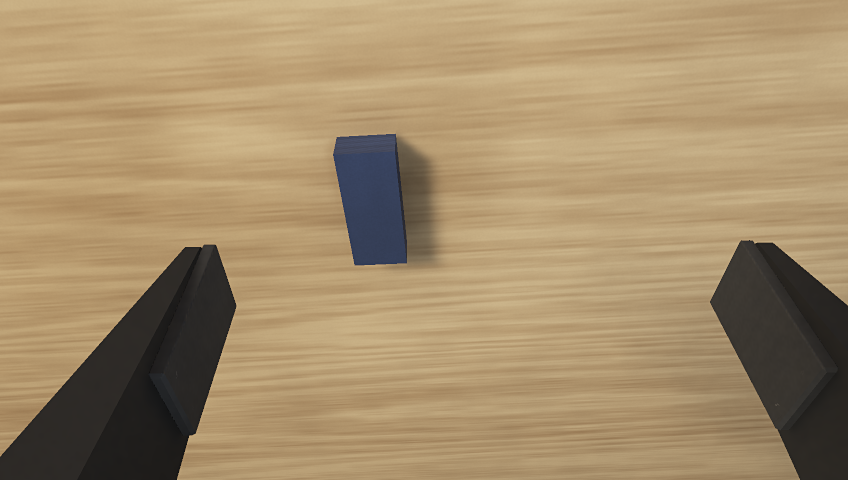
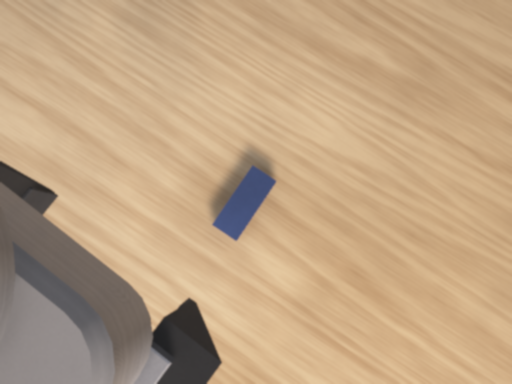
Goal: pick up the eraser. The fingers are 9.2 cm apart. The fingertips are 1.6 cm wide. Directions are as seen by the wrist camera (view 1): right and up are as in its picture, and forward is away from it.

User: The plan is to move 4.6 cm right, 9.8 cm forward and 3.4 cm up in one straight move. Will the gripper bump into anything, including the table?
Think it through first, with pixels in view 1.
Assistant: Path of the gripper's tip: (475, 273) to (577, 164)
Height above the table: 12.3 cm to 2.8 cm
Nothing is in the way.
Answer: No
